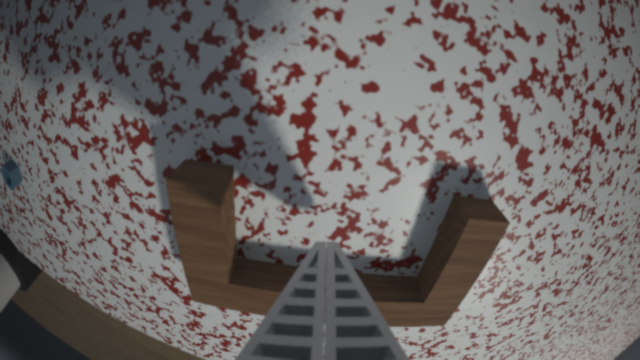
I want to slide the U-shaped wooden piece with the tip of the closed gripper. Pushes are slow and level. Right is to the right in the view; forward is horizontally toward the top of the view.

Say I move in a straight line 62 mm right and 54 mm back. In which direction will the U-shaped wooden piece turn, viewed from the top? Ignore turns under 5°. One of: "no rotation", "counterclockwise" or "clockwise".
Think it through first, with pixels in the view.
The push goes from (326, 246) to (433, 312).
In the view, it goes mostly right.
The center of mass is at (331, 277). Projected to the push's height, it's at (331, 284).
The push's line passes above the center of mass.
Pushing right, above the center of mass, turns it clockwise.
Answer: clockwise

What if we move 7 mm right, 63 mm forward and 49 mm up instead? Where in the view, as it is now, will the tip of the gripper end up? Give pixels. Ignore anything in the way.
(368, 154)

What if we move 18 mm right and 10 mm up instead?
(370, 263)
